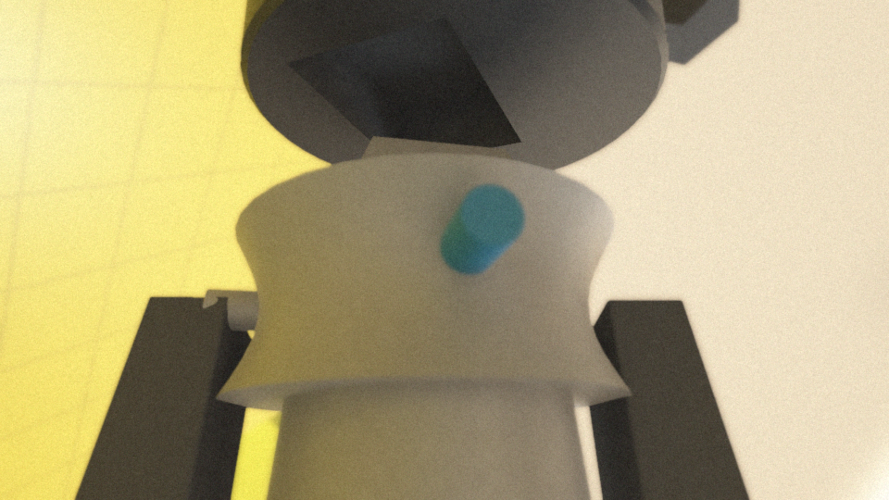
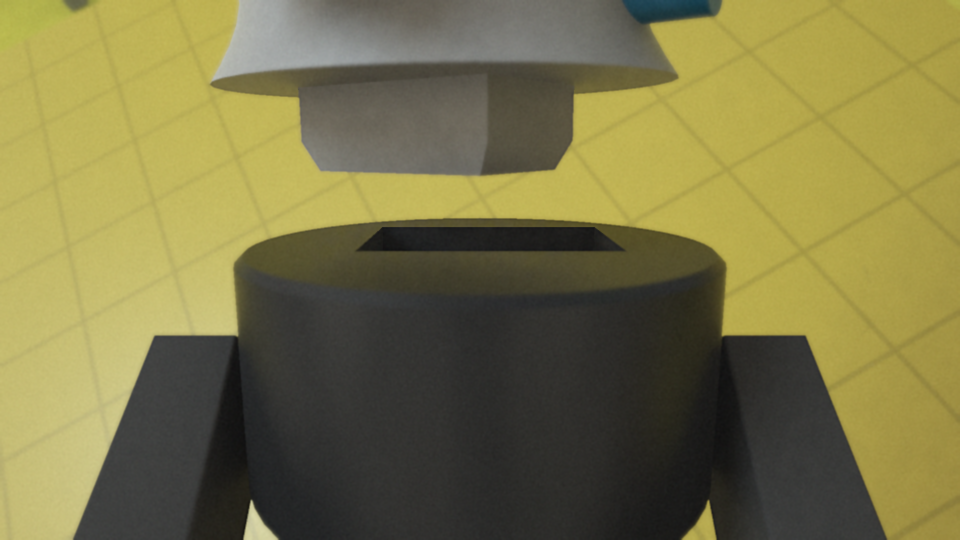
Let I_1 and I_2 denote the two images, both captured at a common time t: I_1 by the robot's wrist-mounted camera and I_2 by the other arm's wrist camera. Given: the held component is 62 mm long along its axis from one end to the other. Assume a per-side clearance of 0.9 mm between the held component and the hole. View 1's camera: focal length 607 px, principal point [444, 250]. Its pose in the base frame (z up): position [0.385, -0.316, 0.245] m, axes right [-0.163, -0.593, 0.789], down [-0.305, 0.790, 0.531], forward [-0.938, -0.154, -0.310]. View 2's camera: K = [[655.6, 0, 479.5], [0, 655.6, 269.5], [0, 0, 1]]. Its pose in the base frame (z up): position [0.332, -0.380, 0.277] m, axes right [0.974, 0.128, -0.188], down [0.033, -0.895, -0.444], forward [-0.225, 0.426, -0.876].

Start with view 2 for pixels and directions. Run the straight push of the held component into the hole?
Not yet. Twist the held component 35° counterclockwise, as seen from its rear end. Shift the held component 6 mm right and 2 mm to the near side. Then push it straight in.

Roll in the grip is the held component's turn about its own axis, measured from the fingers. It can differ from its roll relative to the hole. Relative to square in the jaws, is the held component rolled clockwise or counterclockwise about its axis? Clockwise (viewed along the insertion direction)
clockwise

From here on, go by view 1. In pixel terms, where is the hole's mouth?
[417, 107]

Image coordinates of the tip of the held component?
[423, 183]

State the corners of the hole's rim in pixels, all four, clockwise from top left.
[286, 63], [446, 17], [521, 142], [397, 166]

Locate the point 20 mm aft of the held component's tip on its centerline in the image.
[422, 323]

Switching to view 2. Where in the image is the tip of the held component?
[437, 170]

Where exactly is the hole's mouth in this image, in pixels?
[489, 237]

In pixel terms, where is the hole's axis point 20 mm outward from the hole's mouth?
[490, 70]

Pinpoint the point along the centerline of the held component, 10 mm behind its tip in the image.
[436, 88]

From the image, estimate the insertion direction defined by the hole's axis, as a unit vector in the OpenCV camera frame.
[0.00, 0.98, 0.19]

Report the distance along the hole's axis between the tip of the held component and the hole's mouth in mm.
8 mm

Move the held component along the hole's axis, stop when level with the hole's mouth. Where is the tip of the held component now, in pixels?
[438, 235]

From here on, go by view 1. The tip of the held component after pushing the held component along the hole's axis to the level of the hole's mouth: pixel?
[423, 132]
